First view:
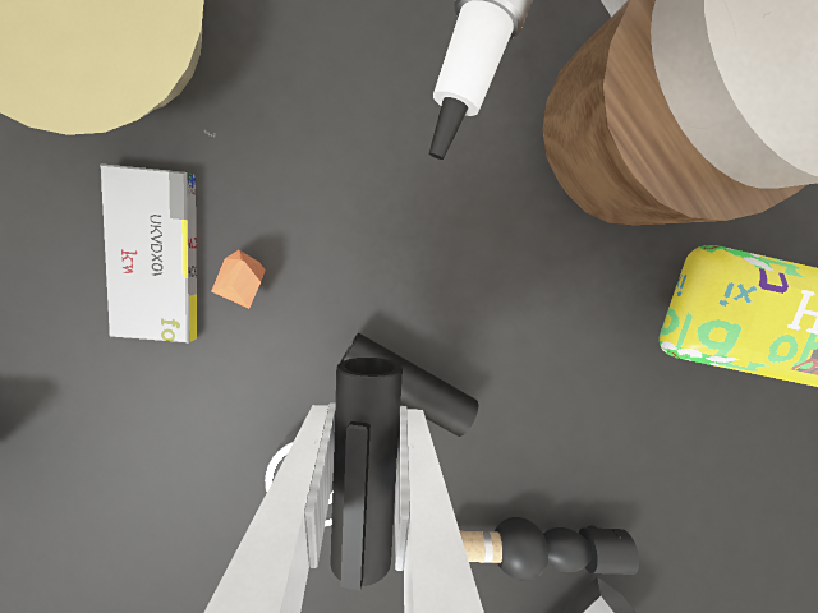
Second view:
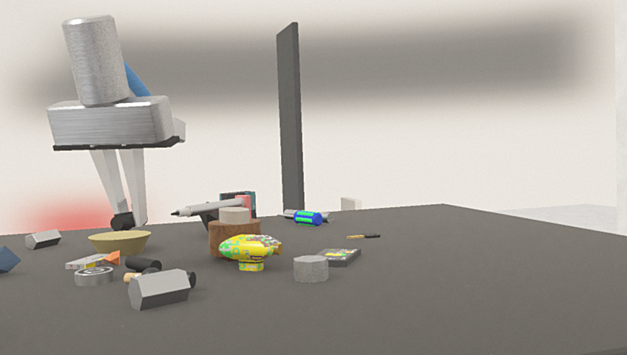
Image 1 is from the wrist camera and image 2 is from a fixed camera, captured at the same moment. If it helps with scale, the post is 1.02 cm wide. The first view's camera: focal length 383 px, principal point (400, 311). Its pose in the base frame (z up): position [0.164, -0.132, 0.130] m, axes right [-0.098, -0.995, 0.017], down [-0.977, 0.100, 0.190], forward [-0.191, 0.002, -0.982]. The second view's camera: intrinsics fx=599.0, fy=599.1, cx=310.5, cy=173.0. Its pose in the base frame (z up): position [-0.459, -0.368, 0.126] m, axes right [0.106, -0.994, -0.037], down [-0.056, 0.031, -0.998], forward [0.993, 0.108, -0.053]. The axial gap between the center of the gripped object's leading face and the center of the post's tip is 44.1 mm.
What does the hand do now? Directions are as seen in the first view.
Tilt the gripped object's back end 17° left, pivoting on its leading end. Move the gripped object 2.3 mm left and 0.9 mm away from the camera. Then push it straight on.

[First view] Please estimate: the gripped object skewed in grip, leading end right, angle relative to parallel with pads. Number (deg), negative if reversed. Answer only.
0
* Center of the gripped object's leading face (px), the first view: (369, 366)
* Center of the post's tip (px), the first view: (436, 156)
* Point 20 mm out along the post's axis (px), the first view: (399, 254)
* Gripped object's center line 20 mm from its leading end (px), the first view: (365, 453)
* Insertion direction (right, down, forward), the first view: [0.35, -0.92, -0.17]
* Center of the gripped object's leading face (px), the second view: (142, 218)
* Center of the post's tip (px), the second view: (171, 214)
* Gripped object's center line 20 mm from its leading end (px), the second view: (131, 220)
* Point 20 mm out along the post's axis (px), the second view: (158, 216)
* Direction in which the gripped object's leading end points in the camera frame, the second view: [0.26, -0.03, 0.97]
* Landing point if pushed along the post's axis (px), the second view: (173, 213)
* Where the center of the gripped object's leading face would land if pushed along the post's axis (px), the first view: (447, 159)
